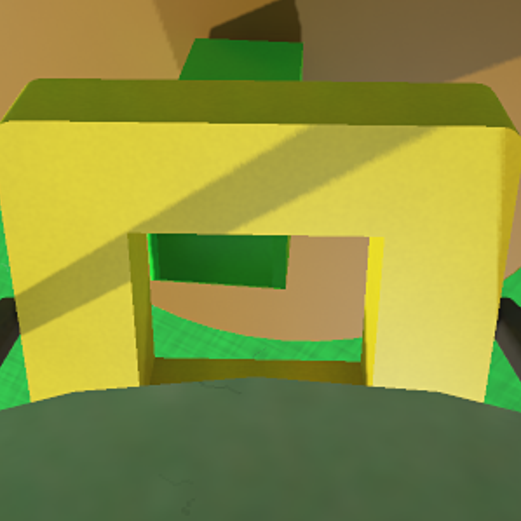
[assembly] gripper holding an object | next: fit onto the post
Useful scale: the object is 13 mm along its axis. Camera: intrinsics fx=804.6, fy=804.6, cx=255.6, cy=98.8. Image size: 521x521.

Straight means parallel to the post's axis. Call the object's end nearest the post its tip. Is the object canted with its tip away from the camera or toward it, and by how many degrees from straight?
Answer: Tip away from the camera, 3°

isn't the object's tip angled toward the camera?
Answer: no

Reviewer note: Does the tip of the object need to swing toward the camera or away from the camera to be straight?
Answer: The tip needs to swing 3° toward the camera.

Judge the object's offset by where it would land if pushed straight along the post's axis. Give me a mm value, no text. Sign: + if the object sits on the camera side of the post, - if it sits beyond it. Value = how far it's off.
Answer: -1.6

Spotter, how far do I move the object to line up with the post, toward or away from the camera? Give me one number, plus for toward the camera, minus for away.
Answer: +1.6 mm

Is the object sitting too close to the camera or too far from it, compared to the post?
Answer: Too far

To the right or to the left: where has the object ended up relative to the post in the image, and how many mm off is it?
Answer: To the right, 7.2 mm

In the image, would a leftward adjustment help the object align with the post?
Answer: Yes

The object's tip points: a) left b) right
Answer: a

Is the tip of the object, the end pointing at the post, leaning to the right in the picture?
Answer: No

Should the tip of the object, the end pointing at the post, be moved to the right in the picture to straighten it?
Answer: Yes
